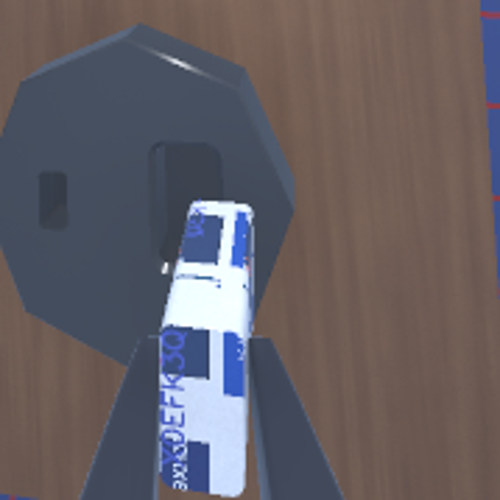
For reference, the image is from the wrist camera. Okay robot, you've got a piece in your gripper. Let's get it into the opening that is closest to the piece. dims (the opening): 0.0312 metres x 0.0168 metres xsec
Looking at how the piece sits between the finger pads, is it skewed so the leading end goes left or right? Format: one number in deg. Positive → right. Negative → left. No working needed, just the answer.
+8
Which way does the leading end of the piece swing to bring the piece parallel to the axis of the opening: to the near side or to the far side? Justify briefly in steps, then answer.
Leading end at (221, 262)
30 mm back along its center line: (207, 365)
If it were straight, that would be at (201, 356)
The difference has a component of 6.1 px to the far side
At about 5.08 px/mm, that's 6.1 / 5.08 = 1.2 mm
Its back end leans asin(1.2 / 30) = 2° that way, so its leading end points to the near side
So: Far side
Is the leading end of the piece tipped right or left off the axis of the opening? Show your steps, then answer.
Leading end at (221, 262)
30 mm back along its center line: (207, 365)
If it were straight, that would be at (201, 356)
The difference has a component of 8.0 px right
At about 5.27 px/mm, that's 8.0 / 5.27 = 1.5 mm
Its back end leans asin(1.5 / 30) = 3° that way, so its leading end points left
So: Left
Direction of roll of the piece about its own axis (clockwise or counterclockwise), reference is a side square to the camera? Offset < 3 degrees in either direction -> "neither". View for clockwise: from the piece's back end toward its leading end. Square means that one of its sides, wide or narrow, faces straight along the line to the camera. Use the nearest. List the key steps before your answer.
Across its leading end, its midline runs from (189, 259) to (252, 265)
Square to the camera, that would run from (190, 255) to (252, 270)
So it's rolled about 7° counterclockwise
So: Counterclockwise
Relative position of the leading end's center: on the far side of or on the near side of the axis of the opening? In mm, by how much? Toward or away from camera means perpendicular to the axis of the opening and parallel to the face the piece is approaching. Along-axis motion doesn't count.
2.9 mm to the far side
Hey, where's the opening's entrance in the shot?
(186, 208)
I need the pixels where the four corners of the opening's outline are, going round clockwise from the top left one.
(153, 147), (215, 149), (219, 271), (157, 266)
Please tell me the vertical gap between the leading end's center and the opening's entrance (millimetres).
11.4
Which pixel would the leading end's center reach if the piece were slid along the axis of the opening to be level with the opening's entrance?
(226, 236)
